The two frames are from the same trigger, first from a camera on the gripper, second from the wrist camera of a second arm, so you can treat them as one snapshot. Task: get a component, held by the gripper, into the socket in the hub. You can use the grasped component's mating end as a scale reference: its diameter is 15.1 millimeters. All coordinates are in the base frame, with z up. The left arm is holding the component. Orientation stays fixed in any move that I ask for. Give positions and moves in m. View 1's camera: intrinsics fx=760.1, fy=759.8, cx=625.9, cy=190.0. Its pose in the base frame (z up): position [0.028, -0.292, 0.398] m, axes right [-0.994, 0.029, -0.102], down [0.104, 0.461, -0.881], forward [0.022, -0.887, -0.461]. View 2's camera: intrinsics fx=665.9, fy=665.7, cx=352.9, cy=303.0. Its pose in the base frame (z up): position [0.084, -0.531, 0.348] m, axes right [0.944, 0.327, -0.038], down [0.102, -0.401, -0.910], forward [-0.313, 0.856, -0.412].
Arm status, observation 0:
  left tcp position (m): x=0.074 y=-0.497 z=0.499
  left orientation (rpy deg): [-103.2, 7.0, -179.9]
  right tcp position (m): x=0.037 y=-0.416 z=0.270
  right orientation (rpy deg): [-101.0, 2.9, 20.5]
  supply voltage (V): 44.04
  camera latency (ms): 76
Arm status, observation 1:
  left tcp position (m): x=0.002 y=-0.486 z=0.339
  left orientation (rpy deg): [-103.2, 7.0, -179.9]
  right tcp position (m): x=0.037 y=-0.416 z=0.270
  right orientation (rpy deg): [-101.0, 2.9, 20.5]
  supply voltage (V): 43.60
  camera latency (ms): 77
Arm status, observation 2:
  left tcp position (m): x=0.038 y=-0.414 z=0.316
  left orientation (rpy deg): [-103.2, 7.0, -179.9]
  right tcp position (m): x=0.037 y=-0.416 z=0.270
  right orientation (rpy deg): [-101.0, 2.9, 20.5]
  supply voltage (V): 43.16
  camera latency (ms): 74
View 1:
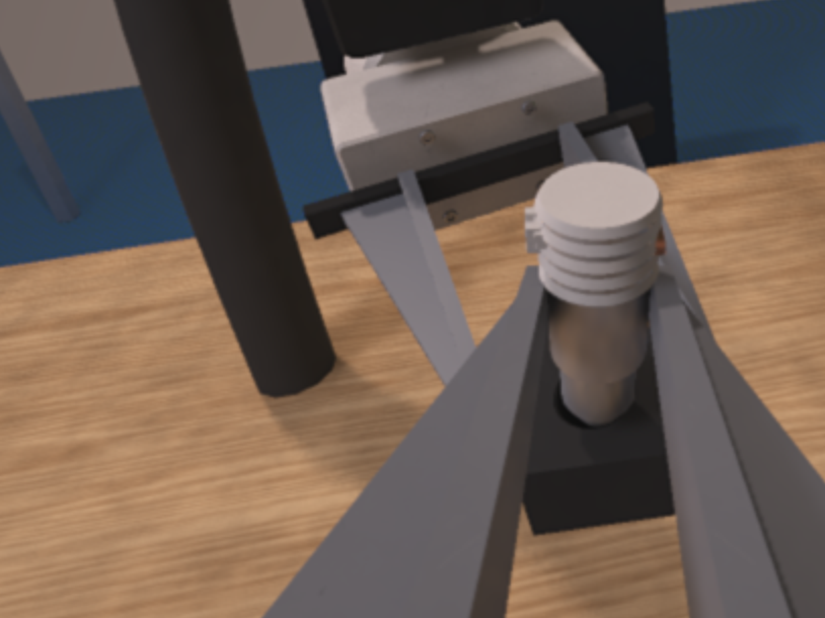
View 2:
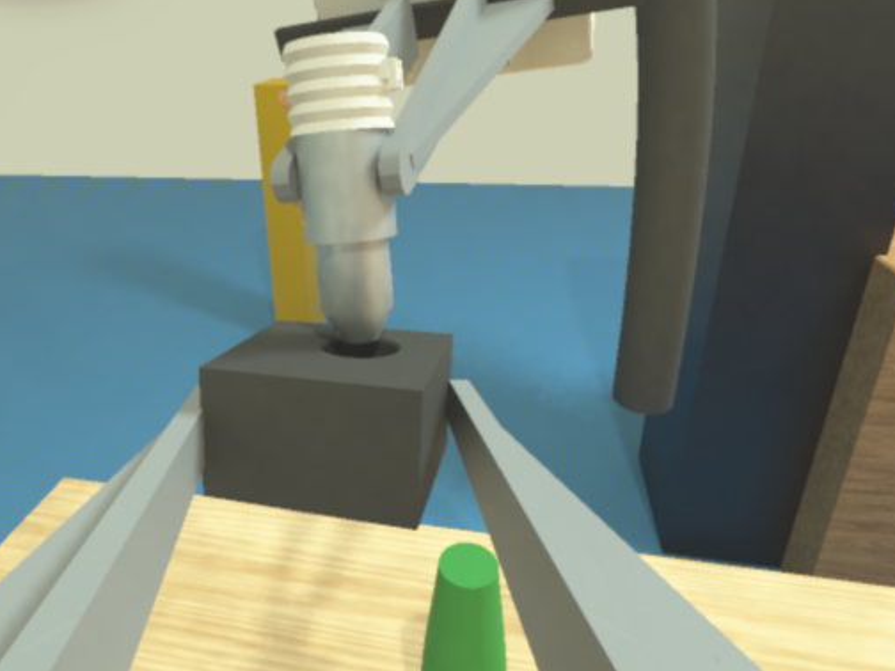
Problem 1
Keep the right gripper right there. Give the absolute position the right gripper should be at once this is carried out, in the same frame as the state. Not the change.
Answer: x=0.037 y=-0.416 z=0.270

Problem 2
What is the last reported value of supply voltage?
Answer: 43.16 V
